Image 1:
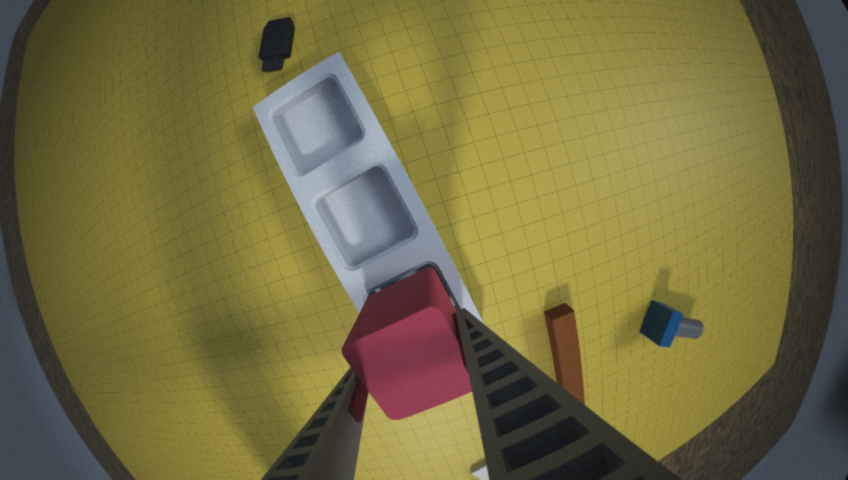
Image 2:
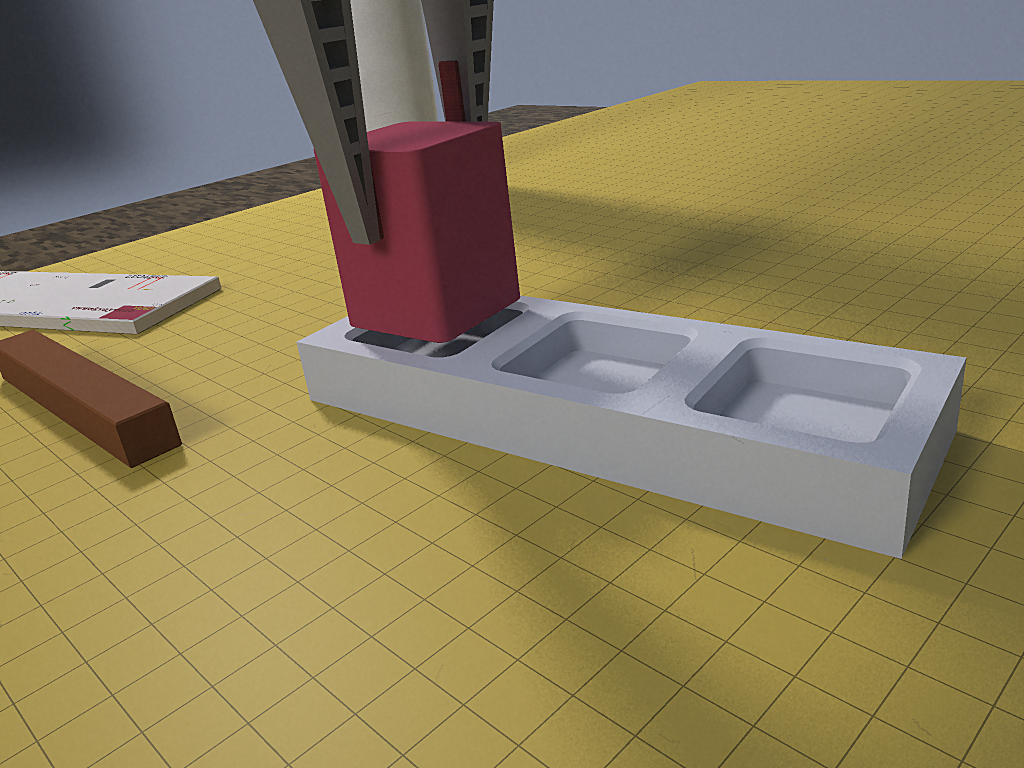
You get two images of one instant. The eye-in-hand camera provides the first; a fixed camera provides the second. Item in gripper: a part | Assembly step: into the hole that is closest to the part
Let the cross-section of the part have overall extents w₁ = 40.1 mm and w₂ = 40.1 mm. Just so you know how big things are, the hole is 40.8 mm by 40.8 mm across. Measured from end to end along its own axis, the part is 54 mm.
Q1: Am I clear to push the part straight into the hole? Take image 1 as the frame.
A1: Yes. It's lined up and straight, so push it straight in.
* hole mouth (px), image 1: (415, 311)
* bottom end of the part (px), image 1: (415, 314)
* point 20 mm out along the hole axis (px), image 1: (414, 327)
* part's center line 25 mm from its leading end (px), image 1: (414, 335)
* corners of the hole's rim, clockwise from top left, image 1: (363, 296), (431, 261), (465, 325), (400, 355)
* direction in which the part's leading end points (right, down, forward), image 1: [0.02, -0.17, 0.99]
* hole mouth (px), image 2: (437, 320)
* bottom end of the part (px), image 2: (436, 310)
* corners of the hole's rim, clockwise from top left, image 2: (345, 336), (430, 291), (528, 306), (446, 356)
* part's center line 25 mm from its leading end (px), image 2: (423, 232)
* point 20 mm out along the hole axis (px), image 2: (428, 259)
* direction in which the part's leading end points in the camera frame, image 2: [0.11, 0.90, 0.43]
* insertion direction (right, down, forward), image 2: [0.11, 0.90, 0.43]
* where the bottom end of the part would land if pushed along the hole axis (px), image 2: (437, 320)
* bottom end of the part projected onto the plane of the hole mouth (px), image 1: (415, 311)
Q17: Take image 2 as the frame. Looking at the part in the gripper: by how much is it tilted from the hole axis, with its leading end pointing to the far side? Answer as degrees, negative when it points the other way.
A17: 0
